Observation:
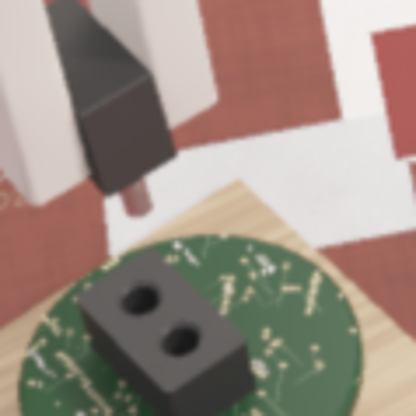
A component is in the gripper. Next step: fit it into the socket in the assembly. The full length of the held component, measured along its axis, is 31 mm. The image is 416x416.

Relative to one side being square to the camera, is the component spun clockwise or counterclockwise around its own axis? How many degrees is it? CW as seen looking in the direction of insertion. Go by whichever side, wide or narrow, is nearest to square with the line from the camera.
Counterclockwise, 18.5°
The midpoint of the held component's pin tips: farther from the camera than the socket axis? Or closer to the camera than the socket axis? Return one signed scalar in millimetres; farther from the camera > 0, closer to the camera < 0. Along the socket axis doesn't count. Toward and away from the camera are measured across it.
+1.0
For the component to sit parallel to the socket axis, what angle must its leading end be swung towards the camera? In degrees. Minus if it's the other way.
-1.8
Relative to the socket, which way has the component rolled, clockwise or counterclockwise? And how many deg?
Clockwise, 2.2°
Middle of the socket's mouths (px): (159, 318)
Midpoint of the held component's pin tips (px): (119, 187)
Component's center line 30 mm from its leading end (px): (76, 56)
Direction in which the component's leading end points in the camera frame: [0.10, 0.68, 0.73]
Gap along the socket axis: 32.7 mm
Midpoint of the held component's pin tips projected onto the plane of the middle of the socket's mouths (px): (156, 314)
